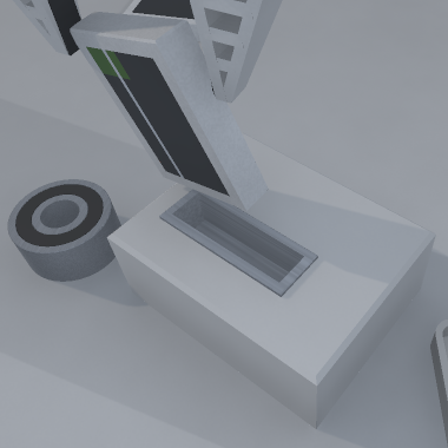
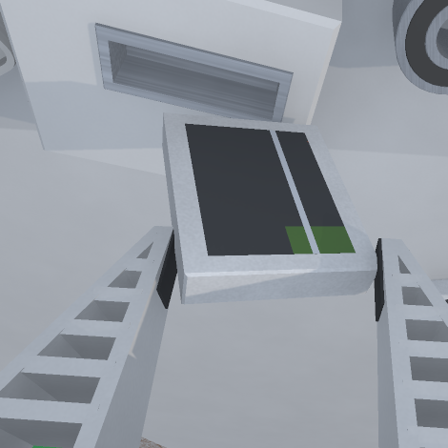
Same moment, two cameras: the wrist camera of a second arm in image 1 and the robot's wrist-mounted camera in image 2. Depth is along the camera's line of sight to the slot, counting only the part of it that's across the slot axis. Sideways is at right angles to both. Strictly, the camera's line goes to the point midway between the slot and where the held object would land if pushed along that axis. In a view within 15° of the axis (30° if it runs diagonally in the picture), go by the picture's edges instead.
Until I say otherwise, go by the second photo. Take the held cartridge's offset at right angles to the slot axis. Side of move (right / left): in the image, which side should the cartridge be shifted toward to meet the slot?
Left

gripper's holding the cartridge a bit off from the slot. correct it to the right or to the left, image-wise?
to the left

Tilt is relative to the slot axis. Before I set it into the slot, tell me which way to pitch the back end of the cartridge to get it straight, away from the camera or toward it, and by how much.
Away from the camera by 9°

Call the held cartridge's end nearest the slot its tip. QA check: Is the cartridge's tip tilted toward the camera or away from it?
The tip is tilted 9° away from the camera.

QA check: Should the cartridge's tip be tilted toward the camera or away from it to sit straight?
The tip should be tilted 9° toward the camera.

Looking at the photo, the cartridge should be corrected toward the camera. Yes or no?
Yes

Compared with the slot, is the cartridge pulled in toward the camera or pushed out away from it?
Pushed out

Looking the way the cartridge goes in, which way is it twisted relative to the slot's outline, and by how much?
Clockwise, 2°

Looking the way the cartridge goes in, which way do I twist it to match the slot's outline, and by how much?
Counterclockwise, 2°

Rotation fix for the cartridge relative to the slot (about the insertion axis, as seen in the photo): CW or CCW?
CCW

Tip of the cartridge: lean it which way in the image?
Right

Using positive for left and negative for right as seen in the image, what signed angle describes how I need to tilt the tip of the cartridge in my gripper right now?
-16°

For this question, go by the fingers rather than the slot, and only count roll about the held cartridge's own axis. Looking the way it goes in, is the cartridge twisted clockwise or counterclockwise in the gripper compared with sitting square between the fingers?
It's twisted clockwise in the gripper.

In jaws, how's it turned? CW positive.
+14°

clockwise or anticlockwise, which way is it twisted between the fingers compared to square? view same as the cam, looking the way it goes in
clockwise
